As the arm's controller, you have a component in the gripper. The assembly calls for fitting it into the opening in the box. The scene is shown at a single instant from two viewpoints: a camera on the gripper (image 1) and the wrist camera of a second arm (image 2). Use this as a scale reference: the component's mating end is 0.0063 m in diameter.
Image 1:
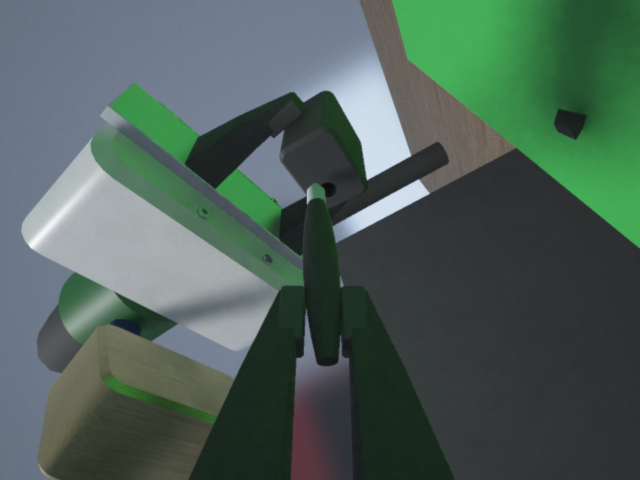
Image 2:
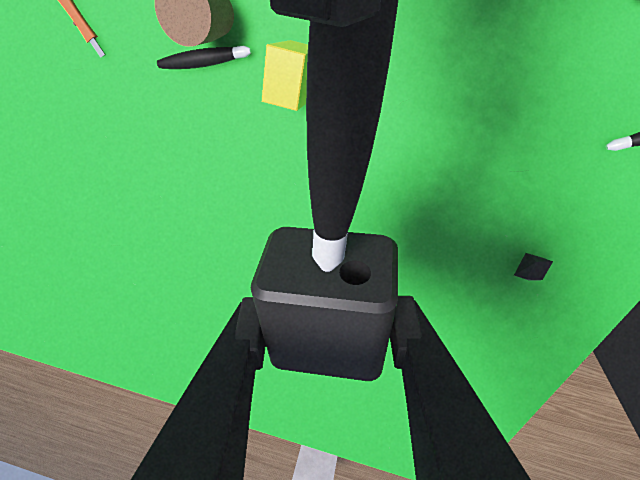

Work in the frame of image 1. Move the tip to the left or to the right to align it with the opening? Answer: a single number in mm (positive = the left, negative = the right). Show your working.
Tip at (315, 186), opening at (327, 190)
Gap along the axis ≈ 3.1 mm
Pushed straight in, it lands at (315, 181)
Its miss has a component of 12.3 px to the left
Scale that way ≈ 2.74 px/mm
Offset = 12.3 / 2.74 = 4.5 mm
Answer: -4.5
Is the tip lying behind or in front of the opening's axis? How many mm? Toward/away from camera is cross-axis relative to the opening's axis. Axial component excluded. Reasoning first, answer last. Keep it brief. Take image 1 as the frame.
Image 1: tip at (315, 186), opening at (327, 190)
Image 2: tip at (327, 266), opening at (355, 272)
Let g be the gap along the axis, d the offset away from image 1's camera, and s the offset to the right in image 1
s ≈ -4.5 mm
In image 1 it looks -1.4 mm out along the axis: 0.58 g + 0.81 d + 0.02 s = -1.4
In image 2 it looks 0.8 mm out along the axis: 0.65 g - 0.42 d + 0.64 s = 0.8
Solving: g = 3.2 mm, d = -3.9 mm
Answer: 3.9 mm in front
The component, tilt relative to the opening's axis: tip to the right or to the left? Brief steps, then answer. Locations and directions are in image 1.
Tip at (315, 186)
50 mm back along its center line: (323, 307)
If it were straight, that would be at (311, 301)
The difference has a component of 12.6 px to the right
At about 3.94 px/mm, that's 12.6 / 3.94 = 3.2 mm
Its back end leans asin(3.2 / 50) = 4° that way, so its tip points to the left
Answer: Left
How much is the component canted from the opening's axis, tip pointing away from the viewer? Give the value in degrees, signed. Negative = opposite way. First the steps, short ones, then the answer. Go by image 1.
If it were straight, the component would be seen about 35° from end-on
It's seen about 38° from end-on
Its back end leans 38 - 35 = 3° away from the viewer, so its tip points toward the viewer
Answer: -3
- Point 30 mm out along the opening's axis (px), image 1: (328, 247)
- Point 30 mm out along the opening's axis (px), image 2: (363, 142)
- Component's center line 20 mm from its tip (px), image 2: (335, 184)
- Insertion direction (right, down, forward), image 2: [0.02, 0.71, 0.70]
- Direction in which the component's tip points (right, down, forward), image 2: [-0.06, 0.72, 0.69]
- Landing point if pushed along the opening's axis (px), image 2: (327, 276)
